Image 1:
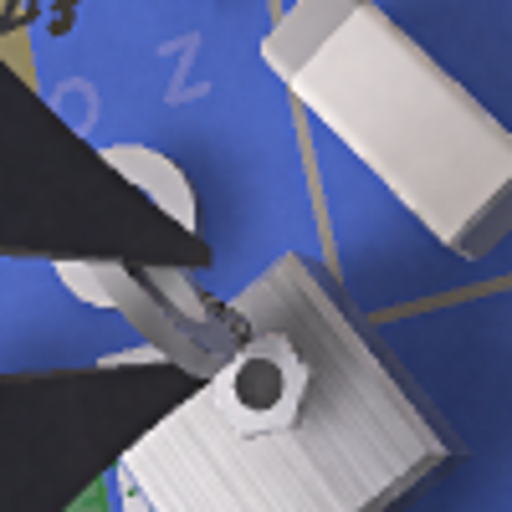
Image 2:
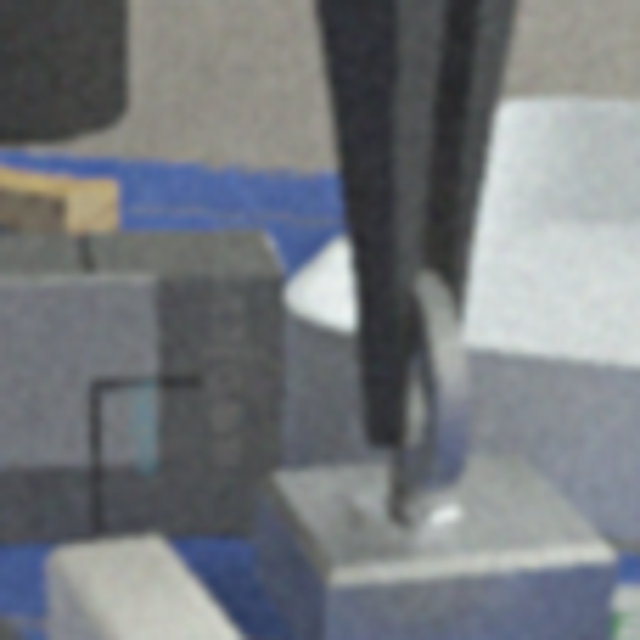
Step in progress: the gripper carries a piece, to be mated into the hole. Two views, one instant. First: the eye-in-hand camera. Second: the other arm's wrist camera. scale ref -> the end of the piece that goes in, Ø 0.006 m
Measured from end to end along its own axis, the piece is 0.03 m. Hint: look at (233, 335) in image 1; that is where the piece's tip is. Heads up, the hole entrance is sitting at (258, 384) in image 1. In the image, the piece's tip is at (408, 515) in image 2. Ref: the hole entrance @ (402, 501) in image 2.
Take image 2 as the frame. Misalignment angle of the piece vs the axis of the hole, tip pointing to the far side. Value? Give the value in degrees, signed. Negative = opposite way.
15
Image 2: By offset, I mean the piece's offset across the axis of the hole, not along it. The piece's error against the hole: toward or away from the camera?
Toward
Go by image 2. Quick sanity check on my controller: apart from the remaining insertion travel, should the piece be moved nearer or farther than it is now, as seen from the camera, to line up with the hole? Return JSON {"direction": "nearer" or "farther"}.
{"direction": "farther"}
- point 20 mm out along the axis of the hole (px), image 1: (191, 375)
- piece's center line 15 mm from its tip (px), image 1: (171, 298)
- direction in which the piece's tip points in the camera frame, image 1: [0.48, 0.32, 0.82]
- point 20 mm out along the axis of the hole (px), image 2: (410, 341)
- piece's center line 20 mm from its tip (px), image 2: (422, 371)
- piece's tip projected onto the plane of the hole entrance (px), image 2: (408, 523)
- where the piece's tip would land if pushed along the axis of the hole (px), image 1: (237, 336)
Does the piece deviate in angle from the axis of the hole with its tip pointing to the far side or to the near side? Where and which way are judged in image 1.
near side
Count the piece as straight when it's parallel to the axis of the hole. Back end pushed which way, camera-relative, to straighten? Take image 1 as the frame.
Toward the camera.
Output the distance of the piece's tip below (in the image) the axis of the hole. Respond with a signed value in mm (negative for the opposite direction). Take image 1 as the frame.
-5.6
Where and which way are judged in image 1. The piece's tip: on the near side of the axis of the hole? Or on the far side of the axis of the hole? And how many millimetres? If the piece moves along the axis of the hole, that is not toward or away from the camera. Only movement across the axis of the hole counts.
4.2 mm to the far side
